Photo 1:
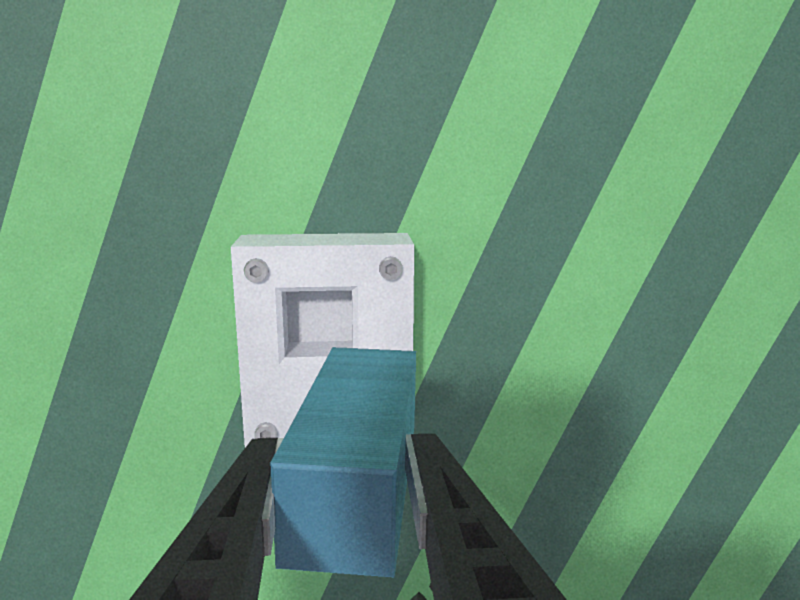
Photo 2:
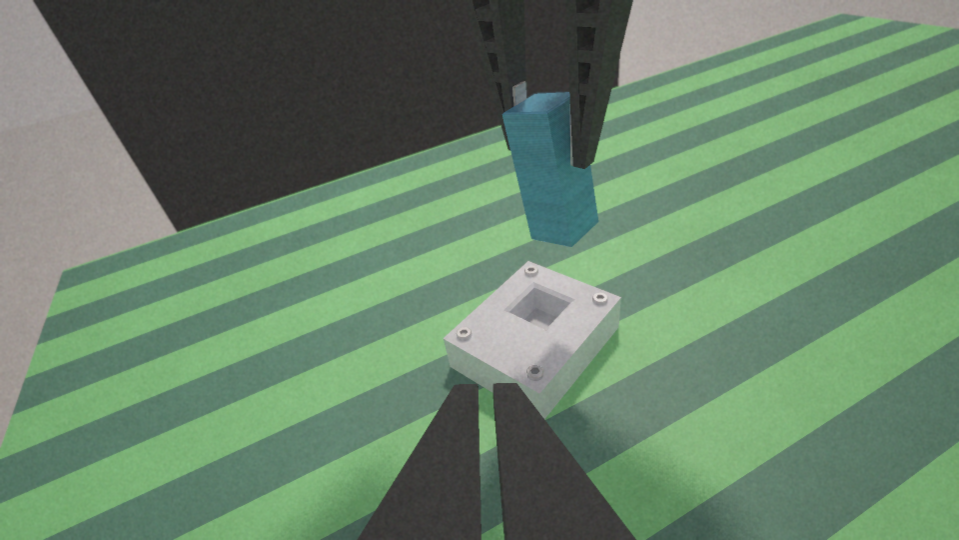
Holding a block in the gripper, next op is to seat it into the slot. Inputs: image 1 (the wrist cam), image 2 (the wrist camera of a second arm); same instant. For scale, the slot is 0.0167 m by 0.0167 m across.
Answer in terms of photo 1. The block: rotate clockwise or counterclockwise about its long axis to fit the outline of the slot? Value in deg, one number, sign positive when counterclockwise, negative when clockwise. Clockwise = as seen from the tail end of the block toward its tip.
1
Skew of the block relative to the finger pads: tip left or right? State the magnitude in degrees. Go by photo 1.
right, 10°
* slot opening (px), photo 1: (317, 326)
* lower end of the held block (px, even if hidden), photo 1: (374, 386)
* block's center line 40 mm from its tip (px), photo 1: (334, 519)
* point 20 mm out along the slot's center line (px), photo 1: (314, 356)
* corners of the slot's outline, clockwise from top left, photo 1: (280, 293), (352, 291), (353, 357), (284, 359)
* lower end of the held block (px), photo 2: (565, 231)
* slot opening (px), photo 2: (539, 305)
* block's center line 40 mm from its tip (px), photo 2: (541, 105)
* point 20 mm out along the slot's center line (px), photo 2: (536, 263)
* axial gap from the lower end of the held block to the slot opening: 37 mm
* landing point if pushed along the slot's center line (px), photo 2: (566, 316)
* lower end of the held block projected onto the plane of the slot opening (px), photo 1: (366, 324)
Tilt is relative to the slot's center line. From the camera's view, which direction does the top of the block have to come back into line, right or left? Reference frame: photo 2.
Right
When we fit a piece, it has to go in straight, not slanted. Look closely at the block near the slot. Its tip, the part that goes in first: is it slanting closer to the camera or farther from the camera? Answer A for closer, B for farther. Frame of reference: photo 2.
A
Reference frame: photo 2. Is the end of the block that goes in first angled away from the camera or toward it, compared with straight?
toward
